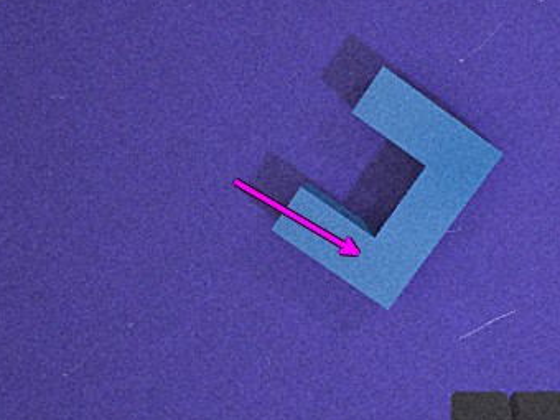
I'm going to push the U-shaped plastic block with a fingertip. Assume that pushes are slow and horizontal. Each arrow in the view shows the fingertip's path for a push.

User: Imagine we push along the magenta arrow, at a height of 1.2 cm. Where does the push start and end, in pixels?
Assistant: From (236, 182) to (355, 252)

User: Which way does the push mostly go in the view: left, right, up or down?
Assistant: right

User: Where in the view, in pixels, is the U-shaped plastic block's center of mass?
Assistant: (396, 196)

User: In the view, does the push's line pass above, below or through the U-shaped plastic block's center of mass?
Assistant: Below it

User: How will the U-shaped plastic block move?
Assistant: It slides, and turns counterclockwise by about 35° (seen from above).
